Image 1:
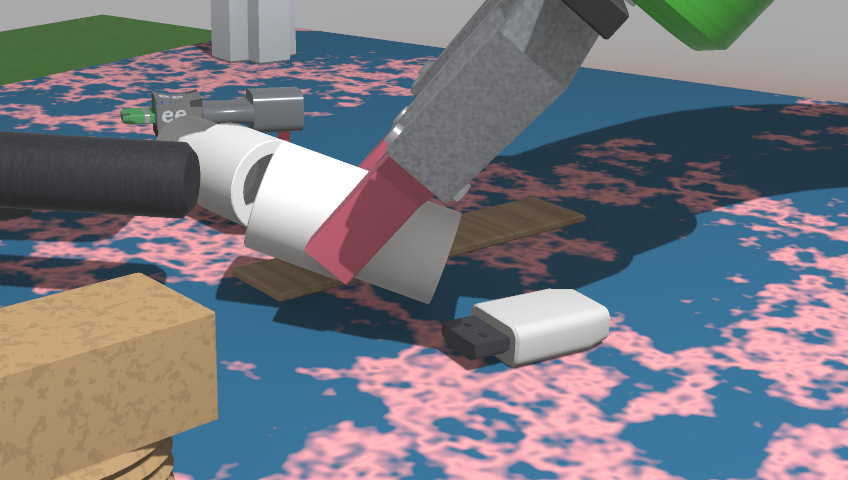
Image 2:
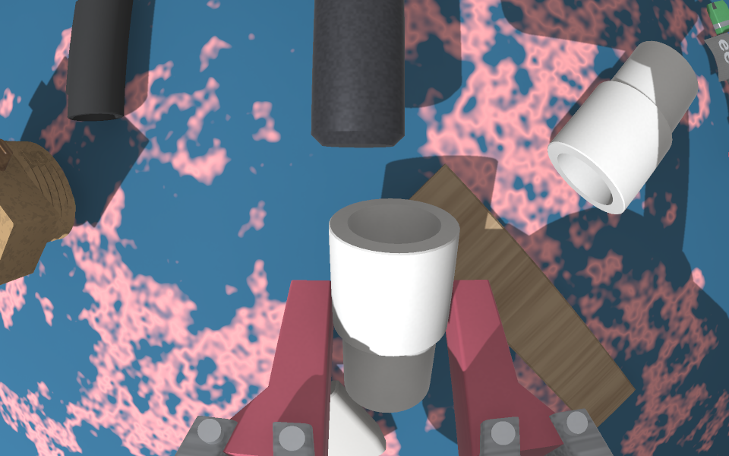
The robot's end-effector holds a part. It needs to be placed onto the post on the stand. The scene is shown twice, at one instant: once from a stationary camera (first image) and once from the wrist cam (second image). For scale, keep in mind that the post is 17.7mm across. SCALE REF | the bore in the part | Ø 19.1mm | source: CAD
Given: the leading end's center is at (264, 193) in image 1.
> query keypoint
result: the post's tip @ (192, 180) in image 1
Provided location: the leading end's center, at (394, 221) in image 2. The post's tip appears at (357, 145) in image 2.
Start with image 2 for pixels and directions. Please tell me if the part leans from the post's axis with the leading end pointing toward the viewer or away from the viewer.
toward
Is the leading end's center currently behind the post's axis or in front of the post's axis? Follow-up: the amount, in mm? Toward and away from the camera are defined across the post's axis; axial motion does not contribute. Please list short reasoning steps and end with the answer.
Image 2: leading end at (394, 221), post at (357, 145)
Image 1: leading end at (264, 193), post at (192, 180)
Let g be the gap along the axis, d the offset away from image 2's camera, and s the offset to the right in image 2
s ≈ 7.3 mm
In image 2 it looks 15.2 mm out along the axis: 1.0 g + 0.06 d = 15.2
In image 1 it looks 2.0 mm across the axis (down is positive): 0.94 d - 0.33 s = 2.0
Solving: g = 14.9 mm, d = 4.7 mm
Answer: 4.7 mm behind
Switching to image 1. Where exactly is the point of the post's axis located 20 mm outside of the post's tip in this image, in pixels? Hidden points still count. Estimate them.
(277, 186)
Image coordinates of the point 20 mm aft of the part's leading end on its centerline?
(344, 222)
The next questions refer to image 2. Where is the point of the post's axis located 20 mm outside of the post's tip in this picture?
(357, 250)
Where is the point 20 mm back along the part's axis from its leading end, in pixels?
(391, 302)
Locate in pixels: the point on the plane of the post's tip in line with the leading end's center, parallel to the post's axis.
(395, 147)
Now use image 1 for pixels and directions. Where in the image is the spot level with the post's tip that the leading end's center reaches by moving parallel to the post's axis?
(201, 189)
